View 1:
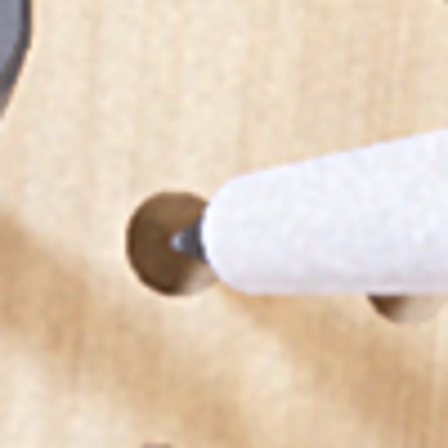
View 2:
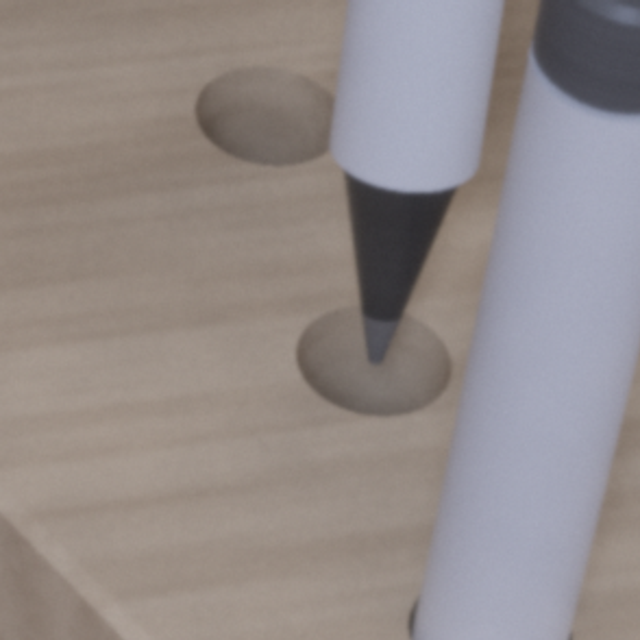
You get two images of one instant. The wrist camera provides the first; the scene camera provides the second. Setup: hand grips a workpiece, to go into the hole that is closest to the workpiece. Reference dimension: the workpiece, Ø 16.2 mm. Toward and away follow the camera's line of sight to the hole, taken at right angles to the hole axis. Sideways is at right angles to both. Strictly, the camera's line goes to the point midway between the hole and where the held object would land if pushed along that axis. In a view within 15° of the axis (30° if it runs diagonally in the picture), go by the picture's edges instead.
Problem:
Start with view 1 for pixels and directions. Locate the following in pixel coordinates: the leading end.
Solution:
[176, 243]
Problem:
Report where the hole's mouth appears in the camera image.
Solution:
[177, 244]
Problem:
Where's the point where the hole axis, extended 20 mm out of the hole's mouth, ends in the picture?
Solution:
[212, 227]
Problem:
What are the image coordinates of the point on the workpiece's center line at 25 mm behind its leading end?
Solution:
[249, 235]
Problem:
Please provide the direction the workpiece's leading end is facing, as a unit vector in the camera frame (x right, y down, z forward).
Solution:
[-0.45, -0.09, 0.89]
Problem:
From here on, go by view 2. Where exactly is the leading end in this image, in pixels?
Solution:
[375, 360]
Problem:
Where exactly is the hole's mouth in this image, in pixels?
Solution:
[374, 360]
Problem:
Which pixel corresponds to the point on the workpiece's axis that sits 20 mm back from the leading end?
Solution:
[396, 208]
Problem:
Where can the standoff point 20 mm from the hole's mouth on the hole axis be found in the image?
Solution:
[397, 228]
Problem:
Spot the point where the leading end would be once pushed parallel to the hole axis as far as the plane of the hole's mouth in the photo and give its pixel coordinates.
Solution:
[374, 362]
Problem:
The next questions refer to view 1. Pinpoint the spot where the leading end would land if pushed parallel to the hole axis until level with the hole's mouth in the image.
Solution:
[175, 243]
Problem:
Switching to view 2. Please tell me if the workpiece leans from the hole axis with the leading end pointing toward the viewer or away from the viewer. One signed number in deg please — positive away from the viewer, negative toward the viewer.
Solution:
-10
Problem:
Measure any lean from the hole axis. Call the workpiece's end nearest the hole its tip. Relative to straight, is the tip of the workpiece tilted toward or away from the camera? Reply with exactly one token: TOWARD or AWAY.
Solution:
TOWARD
